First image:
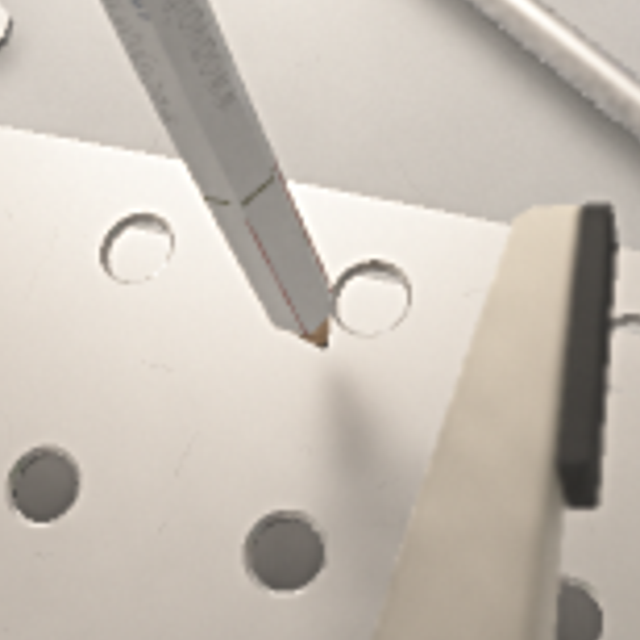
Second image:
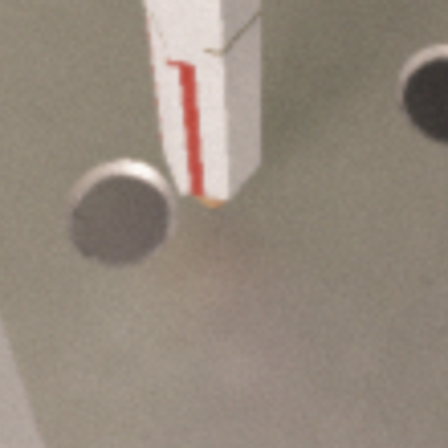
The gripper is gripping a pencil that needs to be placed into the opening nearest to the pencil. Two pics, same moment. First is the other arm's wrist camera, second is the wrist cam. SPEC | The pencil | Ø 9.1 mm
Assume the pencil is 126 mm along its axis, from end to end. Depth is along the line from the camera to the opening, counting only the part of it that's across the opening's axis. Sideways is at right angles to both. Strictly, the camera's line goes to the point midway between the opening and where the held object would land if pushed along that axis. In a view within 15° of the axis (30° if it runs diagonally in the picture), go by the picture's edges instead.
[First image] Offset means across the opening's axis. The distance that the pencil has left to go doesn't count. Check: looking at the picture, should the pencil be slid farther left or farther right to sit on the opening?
Farther right
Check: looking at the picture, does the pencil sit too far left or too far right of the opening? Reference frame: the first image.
Too far left
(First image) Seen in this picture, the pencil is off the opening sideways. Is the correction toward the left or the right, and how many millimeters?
Toward the right, 8.1 mm
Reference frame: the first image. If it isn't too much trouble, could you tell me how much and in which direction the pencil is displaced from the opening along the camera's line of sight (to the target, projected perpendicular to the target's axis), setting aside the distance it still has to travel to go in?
4.4 mm toward the camera
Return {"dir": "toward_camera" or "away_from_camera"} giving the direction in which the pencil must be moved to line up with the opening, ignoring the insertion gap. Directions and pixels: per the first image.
{"dir": "away_from_camera"}
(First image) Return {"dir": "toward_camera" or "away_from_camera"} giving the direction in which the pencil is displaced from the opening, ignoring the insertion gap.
{"dir": "toward_camera"}
